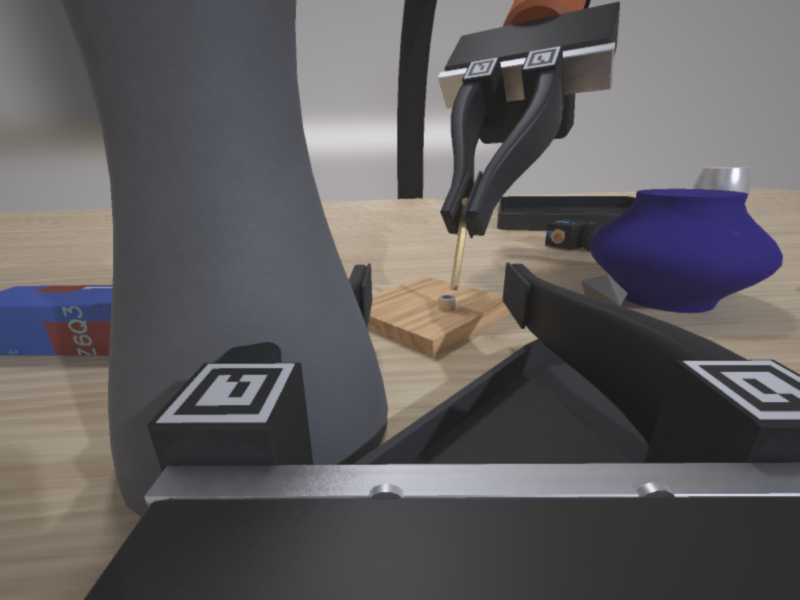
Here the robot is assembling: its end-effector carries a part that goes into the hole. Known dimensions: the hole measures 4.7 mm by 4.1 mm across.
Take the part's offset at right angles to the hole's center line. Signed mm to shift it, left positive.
3.0 mm
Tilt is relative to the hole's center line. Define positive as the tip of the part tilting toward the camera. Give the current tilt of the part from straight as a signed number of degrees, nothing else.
19
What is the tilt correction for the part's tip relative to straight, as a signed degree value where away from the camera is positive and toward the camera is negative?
+19°
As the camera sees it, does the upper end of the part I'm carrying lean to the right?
Yes
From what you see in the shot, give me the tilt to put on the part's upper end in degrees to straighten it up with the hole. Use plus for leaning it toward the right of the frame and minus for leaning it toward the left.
-7°
